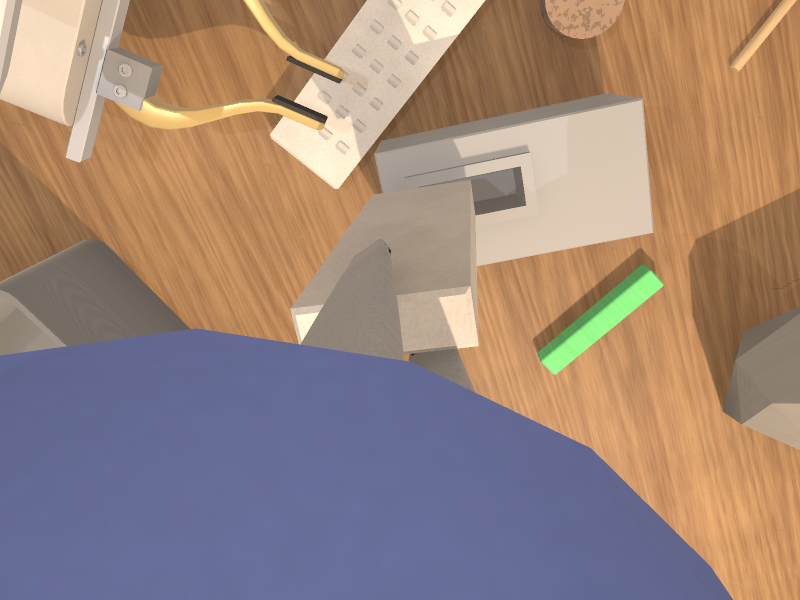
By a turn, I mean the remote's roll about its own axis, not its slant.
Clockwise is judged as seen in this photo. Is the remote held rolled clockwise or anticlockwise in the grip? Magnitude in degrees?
Clockwise, 25.6°
